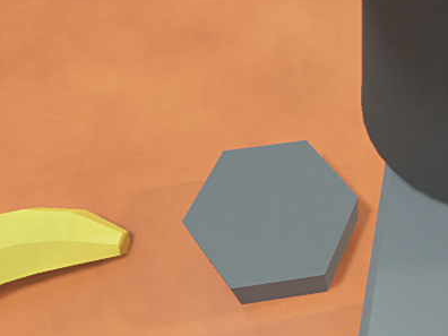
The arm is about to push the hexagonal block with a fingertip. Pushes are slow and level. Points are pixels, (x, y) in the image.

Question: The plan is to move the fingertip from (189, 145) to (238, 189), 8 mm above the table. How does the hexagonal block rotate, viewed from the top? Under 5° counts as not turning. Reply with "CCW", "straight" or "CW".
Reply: straight
